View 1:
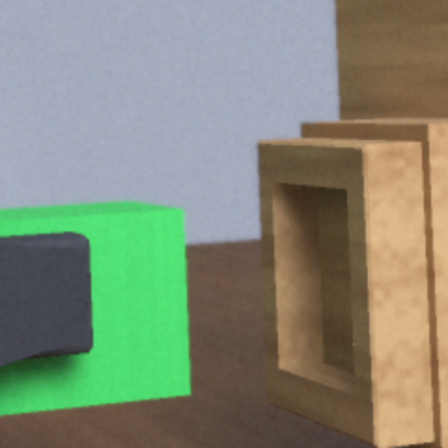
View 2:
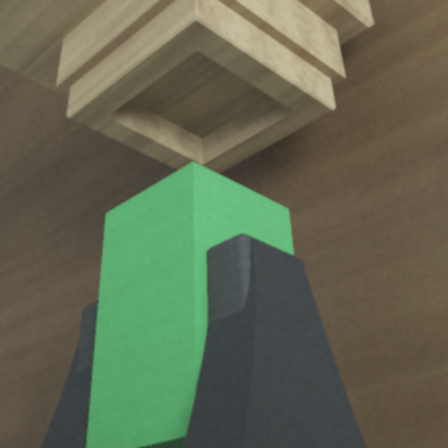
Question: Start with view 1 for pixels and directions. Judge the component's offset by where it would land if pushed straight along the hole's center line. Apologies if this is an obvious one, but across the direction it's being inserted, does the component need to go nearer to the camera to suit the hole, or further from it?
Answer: nearer
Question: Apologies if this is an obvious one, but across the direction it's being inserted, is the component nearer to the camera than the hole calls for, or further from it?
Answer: further
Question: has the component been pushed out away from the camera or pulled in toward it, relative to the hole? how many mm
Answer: pushed out away from the camera, 0.9 mm
